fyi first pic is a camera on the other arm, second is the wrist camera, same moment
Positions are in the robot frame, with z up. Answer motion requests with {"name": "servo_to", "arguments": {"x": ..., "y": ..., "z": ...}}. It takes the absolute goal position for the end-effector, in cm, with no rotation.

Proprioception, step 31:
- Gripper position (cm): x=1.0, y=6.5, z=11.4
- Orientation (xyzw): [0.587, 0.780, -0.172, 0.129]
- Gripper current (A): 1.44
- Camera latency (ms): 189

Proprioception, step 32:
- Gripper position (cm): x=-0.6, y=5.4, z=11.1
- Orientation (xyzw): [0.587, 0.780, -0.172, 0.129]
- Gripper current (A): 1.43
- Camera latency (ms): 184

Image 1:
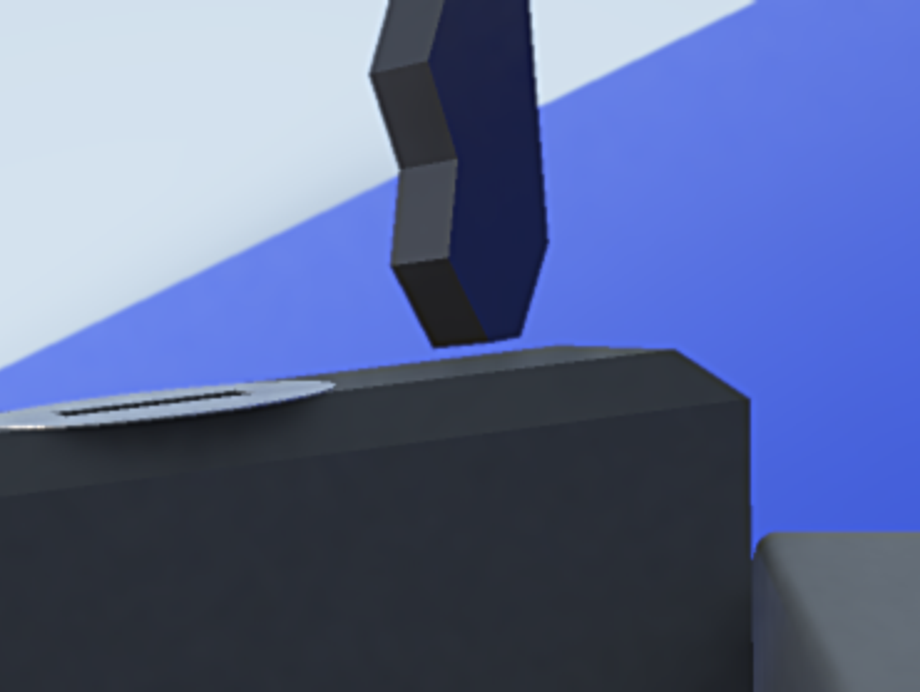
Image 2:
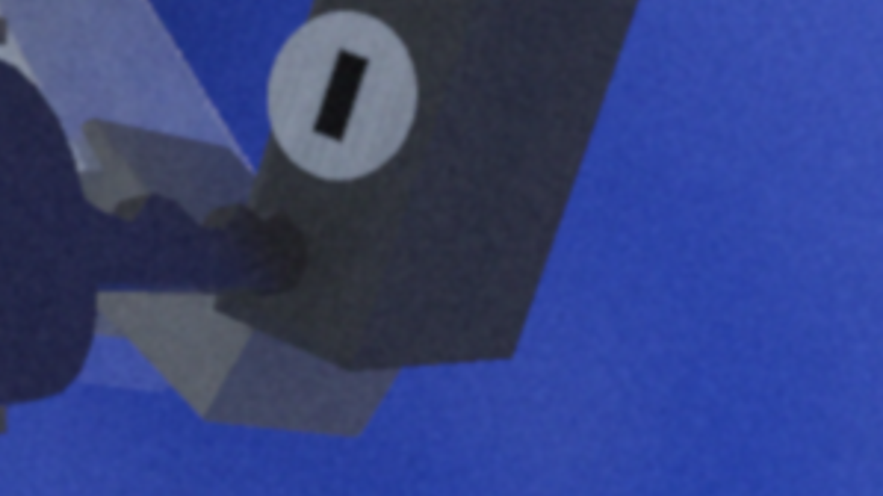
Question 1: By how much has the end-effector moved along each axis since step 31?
x=-1.6, y=-1.1, z=-0.3
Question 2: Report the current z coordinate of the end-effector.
11.1 cm
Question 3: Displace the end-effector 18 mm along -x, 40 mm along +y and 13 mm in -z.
{"name": "servo_to", "arguments": {"x": -2.4, "y": 9.4, "z": 9.8}}
